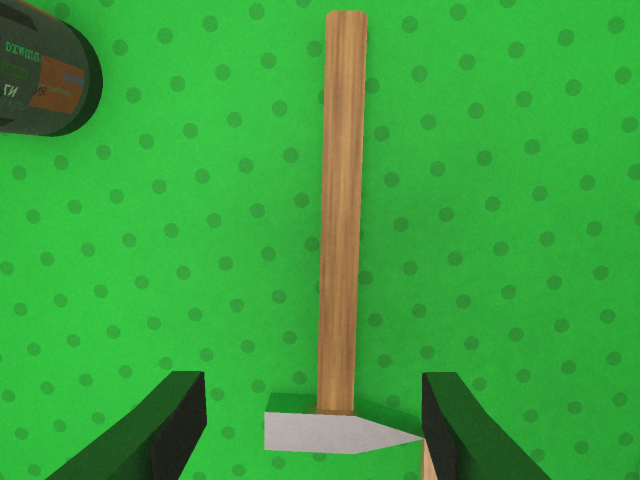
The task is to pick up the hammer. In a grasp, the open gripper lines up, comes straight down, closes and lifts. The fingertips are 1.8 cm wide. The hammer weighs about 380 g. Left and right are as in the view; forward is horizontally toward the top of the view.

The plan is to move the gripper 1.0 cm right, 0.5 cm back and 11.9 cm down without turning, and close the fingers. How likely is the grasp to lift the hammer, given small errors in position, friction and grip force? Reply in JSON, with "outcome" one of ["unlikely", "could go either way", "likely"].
{"outcome": "could go either way"}
